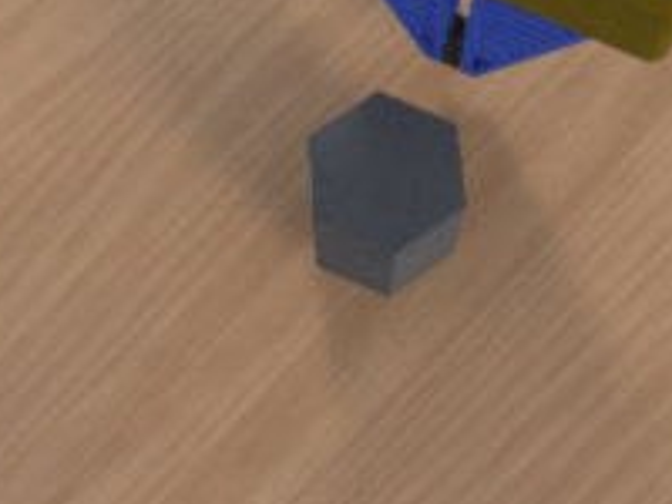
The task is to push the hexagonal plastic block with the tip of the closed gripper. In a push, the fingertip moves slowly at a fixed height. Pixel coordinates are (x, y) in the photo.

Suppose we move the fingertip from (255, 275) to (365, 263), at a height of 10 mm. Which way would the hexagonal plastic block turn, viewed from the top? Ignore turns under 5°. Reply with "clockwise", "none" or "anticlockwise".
anticlockwise
